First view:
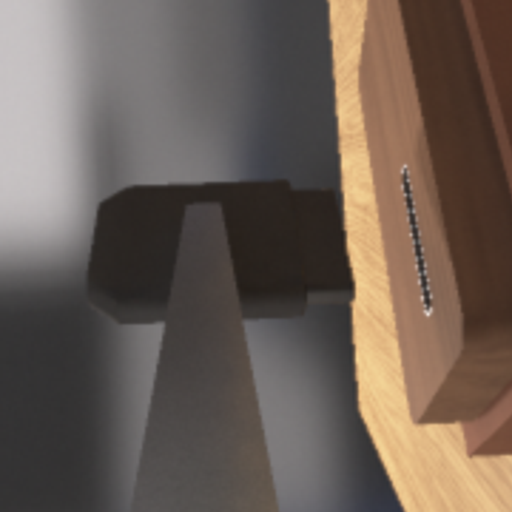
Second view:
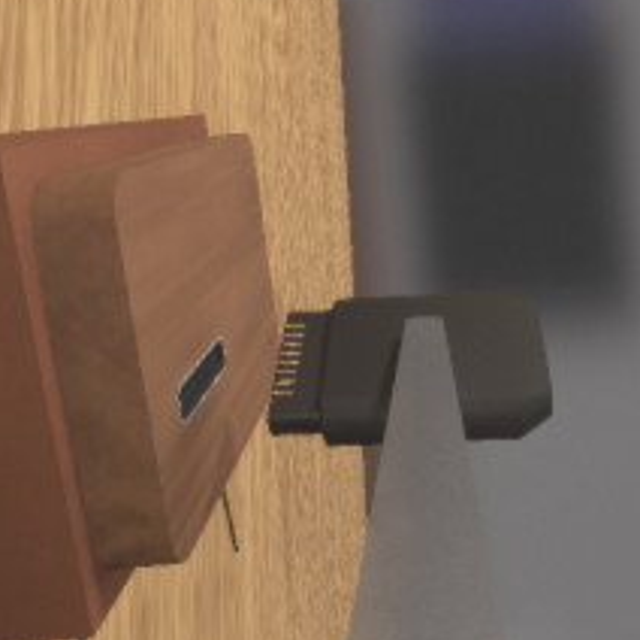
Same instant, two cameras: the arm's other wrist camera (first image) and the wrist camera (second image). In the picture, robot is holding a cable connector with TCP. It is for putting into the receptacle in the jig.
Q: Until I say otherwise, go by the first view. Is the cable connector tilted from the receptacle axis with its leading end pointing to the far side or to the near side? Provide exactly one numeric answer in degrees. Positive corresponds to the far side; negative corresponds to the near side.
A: +3
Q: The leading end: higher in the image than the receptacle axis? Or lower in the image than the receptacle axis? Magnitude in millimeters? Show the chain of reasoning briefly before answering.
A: Leading end at (343, 241), receptacle at (415, 237)
Gap along the axis ≈ 14.7 mm
Pushed straight in, it lands at (415, 237)
Its miss has a component of 0.0 px toward the top of the picture
Scale that way ≈ 4.97 px/mm
Offset = 0.0 / 4.97 = 0.0 mm
=> 0.0 mm
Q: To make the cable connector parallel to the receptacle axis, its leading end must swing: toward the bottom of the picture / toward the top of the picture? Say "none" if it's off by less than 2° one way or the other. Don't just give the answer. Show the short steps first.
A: Leading end at (343, 241)
50 mm back along its center line: (98, 251)
If it were straight, that would be at (100, 257)
The difference has a component of 5.4 px toward the top of the picture
At about 4.93 px/mm, that's 5.4 / 4.93 = 1.1 mm
Its tail end leans asin(1.1 / 50) = 1° that way, so its leading end points toward the bottom of the picture
=> none
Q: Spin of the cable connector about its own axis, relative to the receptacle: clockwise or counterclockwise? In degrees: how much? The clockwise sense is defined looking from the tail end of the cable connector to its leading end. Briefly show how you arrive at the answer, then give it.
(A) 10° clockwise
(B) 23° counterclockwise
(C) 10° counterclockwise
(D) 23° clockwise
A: Across its leading end, its midline runs from (342, 252) to (344, 231)
Matched to the receptacle, that would run from (341, 247) to (344, 235)
So it's rolled about 23° counterclockwise
=> B
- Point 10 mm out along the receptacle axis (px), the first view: (366, 240)
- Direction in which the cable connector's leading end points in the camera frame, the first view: [1.00, -0.04, 0.01]
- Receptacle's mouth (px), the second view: (203, 376)
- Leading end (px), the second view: (280, 369)
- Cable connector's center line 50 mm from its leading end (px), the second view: (540, 359)
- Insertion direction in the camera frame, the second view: [-1.00, 0.09, 0.00]
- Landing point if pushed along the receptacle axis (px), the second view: (203, 376)
